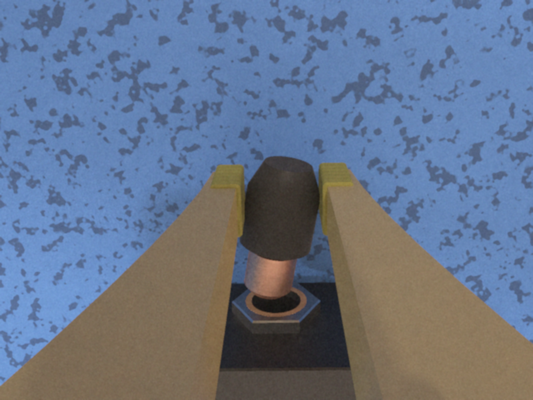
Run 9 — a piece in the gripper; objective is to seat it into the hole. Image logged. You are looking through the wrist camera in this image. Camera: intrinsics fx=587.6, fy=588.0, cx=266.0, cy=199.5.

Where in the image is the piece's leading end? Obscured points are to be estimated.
[266, 290]
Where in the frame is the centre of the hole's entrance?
[276, 300]
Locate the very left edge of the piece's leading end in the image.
[250, 288]
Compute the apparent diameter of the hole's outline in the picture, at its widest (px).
49 px
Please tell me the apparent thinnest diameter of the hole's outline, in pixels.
25 px
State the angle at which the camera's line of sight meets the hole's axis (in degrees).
59°
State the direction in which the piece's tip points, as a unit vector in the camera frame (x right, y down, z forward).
[-0.15, 0.92, 0.35]
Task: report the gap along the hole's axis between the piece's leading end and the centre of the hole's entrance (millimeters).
4.1 mm
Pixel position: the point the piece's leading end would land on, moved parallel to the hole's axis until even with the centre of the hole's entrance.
[267, 303]
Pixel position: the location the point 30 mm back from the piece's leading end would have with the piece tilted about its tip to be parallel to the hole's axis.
[263, 183]
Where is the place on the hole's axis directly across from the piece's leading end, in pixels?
[275, 286]
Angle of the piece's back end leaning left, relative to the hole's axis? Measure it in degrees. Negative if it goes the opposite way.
-10
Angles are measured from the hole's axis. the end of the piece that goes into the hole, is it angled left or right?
left
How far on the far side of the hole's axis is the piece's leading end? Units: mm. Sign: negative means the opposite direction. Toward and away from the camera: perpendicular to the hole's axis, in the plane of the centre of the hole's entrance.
-1.8
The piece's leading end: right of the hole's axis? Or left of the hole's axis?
left
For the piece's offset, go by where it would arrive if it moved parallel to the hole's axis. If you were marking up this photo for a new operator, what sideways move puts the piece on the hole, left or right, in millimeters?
Right, 2.4 mm
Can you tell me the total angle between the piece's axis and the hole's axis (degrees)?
10°
